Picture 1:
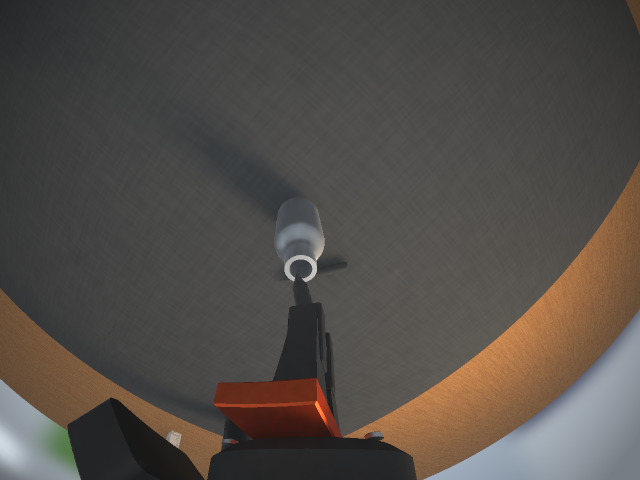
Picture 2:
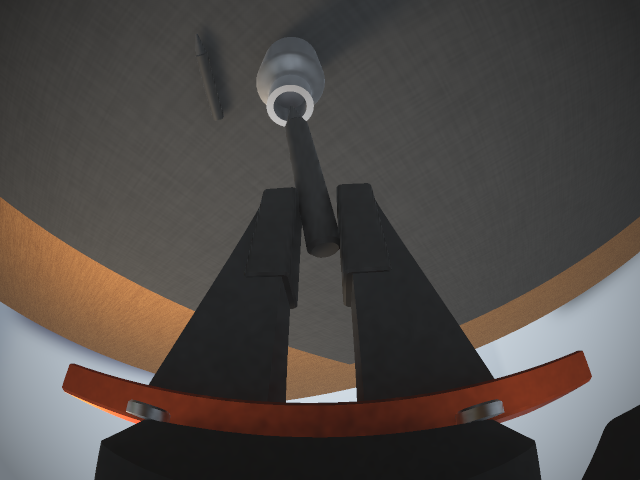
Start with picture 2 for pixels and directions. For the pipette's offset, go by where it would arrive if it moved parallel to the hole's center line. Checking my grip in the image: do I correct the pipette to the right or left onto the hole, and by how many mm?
Left, 0.7 mm
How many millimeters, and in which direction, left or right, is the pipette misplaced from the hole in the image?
0.7 mm, right
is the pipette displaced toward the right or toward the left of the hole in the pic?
toward the right
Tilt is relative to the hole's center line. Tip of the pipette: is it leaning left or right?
Left.
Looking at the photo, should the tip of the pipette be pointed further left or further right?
It should be pointed further right.
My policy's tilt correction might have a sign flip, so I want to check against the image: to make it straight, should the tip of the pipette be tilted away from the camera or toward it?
The tip should be tilted away from the camera.
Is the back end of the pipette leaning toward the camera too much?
No
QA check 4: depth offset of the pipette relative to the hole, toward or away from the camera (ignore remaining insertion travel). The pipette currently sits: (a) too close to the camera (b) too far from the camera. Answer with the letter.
a
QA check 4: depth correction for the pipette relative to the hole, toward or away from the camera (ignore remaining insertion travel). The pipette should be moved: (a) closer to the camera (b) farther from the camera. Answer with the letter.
b
